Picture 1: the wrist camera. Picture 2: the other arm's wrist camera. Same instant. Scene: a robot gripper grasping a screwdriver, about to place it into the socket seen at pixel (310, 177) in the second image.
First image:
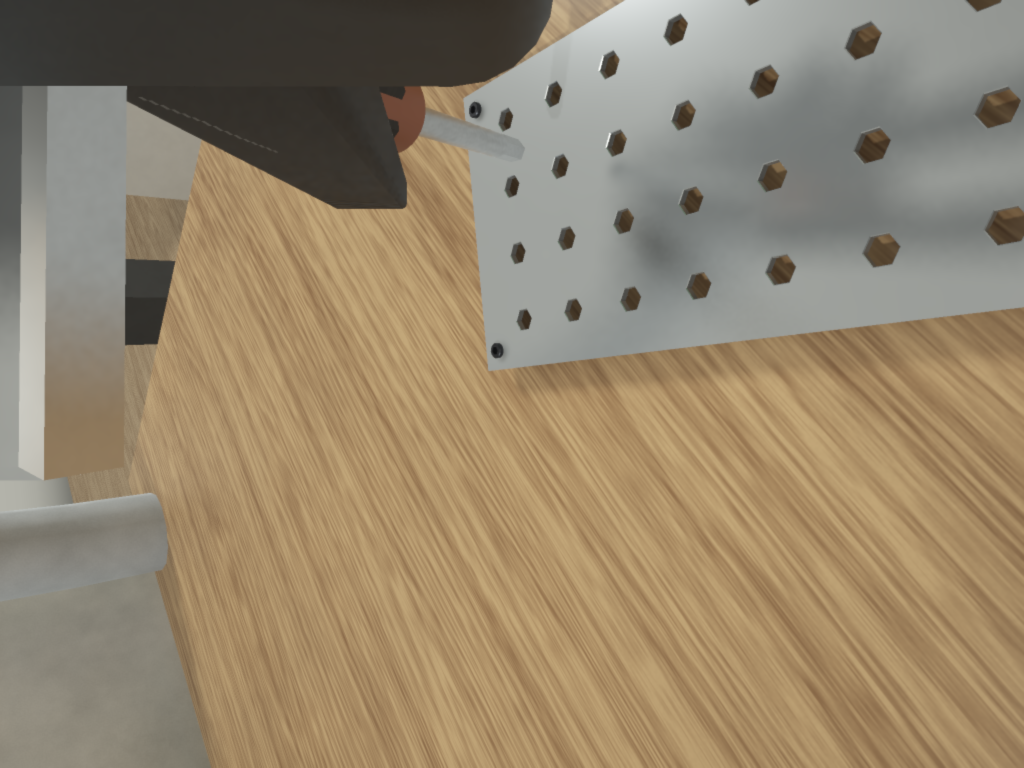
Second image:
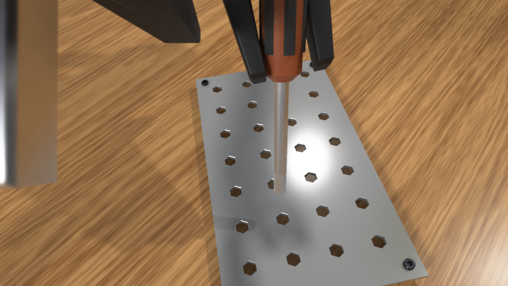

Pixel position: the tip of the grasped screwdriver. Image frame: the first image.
[515, 151]

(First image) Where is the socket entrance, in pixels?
[623, 221]

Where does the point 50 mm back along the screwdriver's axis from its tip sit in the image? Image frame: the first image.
[392, 112]

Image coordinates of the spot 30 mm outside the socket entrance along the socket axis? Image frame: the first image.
[528, 209]

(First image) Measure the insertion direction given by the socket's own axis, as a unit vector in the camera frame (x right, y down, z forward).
[0.75, -0.07, 0.65]

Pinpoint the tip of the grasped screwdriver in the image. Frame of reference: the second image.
[279, 191]

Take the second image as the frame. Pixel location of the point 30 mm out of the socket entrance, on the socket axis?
[314, 135]

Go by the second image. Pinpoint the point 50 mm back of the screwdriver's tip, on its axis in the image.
[281, 72]

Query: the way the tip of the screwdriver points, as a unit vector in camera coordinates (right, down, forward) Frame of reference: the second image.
[0.02, 0.90, 0.44]

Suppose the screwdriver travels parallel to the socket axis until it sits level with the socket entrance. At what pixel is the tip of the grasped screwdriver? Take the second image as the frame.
[280, 213]

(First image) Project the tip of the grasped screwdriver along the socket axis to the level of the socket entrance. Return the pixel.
[567, 161]

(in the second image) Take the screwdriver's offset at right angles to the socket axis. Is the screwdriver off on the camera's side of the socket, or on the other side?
the camera's side

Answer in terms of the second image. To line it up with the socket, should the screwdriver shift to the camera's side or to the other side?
the other side

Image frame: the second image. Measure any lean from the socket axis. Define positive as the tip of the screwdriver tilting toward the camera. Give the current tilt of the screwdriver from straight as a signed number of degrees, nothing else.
24

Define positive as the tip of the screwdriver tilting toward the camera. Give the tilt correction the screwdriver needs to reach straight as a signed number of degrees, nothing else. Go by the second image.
-24

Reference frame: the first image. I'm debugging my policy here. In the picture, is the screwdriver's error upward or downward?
Upward
